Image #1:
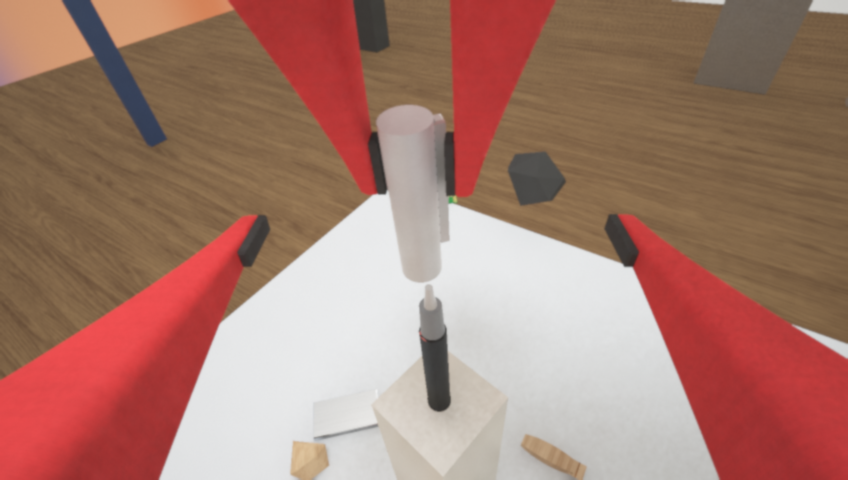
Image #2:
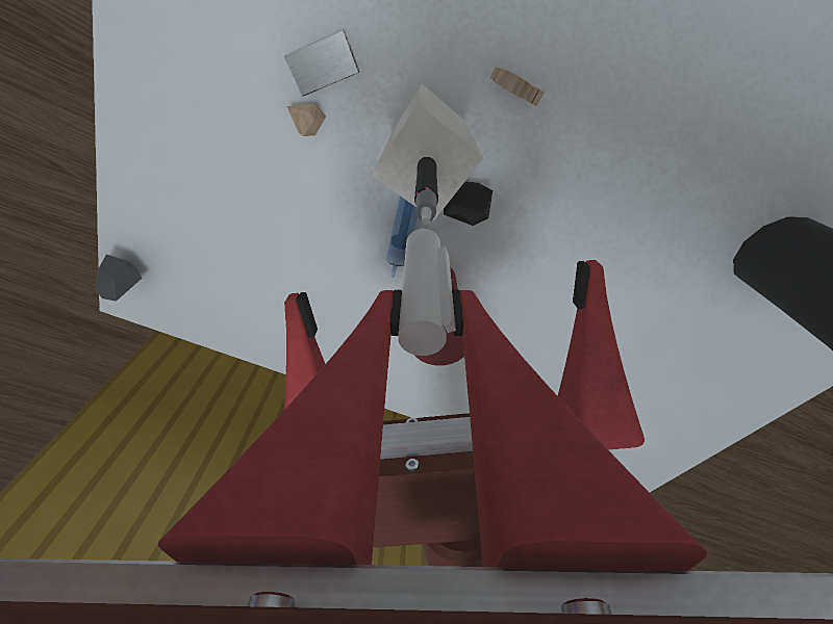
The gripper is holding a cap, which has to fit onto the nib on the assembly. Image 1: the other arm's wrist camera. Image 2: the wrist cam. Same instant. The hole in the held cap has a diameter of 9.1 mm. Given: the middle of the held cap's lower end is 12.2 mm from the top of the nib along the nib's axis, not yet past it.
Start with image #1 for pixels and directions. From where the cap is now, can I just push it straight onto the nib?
No. Tilt the cap's back end 4° away from the viewer, pivoting on its leading end. Move the cap 1.4 mm to the right and 2.9 mm away from the viewer. Then slide it straight on.
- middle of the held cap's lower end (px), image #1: [421, 267]
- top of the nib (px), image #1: [428, 287]
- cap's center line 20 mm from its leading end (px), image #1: [415, 215]
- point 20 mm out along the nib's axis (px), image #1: [424, 239]
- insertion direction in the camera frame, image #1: [0.07, 0.73, 0.68]
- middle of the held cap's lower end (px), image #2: [423, 243]
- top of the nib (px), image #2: [426, 221]
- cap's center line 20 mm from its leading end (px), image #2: [422, 276]
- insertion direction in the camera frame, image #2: [0.03, -0.58, 0.81]
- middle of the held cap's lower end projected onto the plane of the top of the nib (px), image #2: [423, 229]
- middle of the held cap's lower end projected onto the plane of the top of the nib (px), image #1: [424, 294]
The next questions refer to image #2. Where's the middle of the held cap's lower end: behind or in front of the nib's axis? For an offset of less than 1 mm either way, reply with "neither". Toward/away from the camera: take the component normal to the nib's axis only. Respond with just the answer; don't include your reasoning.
behind
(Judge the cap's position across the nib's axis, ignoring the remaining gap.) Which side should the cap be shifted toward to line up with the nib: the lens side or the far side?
the lens side
